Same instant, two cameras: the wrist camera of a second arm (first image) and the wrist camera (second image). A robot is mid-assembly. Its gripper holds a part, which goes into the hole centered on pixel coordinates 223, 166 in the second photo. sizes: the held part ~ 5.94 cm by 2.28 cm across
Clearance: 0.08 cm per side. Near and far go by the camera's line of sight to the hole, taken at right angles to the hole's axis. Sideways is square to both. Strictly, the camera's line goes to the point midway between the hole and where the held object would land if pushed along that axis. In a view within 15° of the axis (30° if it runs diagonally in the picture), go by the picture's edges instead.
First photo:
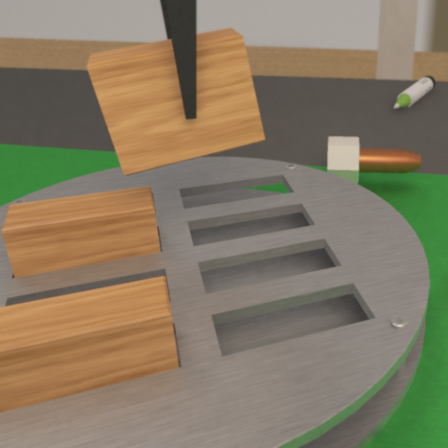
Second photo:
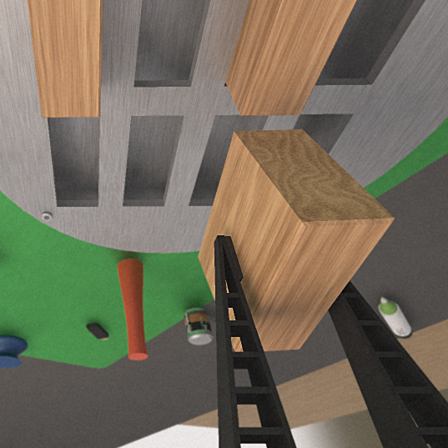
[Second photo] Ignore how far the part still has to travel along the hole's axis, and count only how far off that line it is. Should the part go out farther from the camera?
Yes
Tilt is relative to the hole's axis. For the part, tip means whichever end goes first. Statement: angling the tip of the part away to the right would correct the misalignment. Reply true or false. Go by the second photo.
true
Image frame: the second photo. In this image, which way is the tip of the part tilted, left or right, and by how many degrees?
Left, 7 degrees
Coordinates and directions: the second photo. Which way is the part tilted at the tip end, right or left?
Left
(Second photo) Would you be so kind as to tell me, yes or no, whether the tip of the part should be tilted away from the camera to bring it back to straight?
No
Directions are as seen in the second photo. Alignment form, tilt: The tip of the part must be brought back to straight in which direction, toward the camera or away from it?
The tip must be brought back 6° toward the camera.
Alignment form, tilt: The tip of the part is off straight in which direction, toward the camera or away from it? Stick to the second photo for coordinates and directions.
The tip is off straight by 6° away from the camera.
